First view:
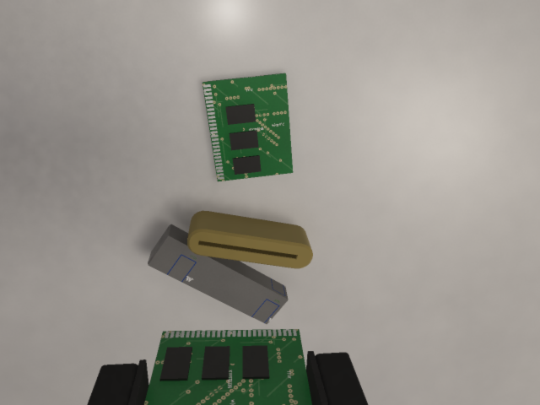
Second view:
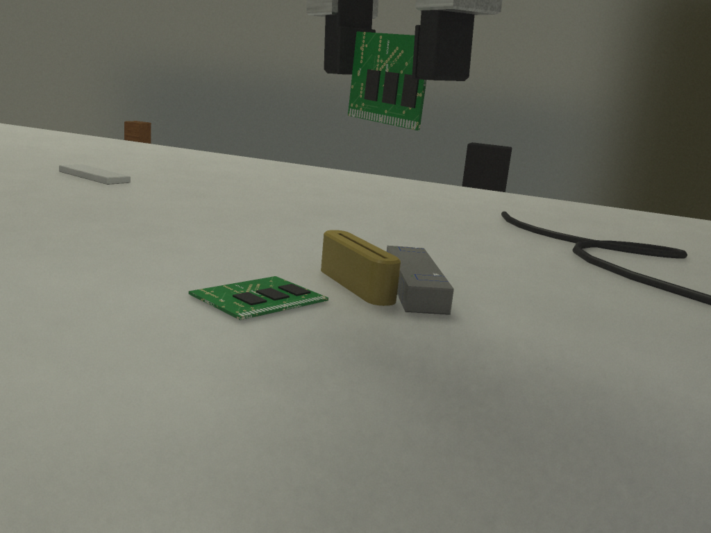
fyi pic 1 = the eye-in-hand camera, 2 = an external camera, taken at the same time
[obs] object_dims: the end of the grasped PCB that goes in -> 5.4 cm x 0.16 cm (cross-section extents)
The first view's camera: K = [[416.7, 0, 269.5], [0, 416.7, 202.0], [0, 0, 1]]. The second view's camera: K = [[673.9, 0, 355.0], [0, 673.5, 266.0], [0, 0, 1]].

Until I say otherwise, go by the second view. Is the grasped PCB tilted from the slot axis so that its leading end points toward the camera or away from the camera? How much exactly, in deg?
2° away

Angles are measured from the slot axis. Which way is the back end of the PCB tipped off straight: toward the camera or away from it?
The back end is tipped toward the camera.

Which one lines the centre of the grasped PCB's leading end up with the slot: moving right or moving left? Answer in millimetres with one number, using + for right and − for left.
-4.3

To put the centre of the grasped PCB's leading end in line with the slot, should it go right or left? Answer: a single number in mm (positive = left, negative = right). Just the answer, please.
4.3

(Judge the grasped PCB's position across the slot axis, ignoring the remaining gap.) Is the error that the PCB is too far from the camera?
No

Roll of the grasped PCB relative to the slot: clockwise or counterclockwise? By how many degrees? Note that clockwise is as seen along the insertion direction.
11° counterclockwise
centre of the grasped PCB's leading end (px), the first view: (231, 331)
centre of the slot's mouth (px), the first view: (248, 250)
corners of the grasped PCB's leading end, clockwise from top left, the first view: (164, 330), (297, 328), (297, 331), (165, 333)
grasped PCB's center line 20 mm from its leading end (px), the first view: (230, 370)
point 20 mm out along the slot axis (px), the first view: (250, 271)
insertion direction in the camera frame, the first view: [-0.09, -0.42, 0.90]
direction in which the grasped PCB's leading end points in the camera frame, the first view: [-0.06, -0.42, 0.91]
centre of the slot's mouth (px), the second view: (361, 244)
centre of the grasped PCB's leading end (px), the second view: (381, 122)
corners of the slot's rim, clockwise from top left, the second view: (337, 233), (340, 233), (388, 258), (384, 258)
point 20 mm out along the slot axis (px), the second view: (364, 208)
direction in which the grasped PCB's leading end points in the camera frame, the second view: [-0.11, 0.95, 0.29]
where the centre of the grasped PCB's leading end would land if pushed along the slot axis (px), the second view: (368, 249)
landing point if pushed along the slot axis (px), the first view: (230, 246)
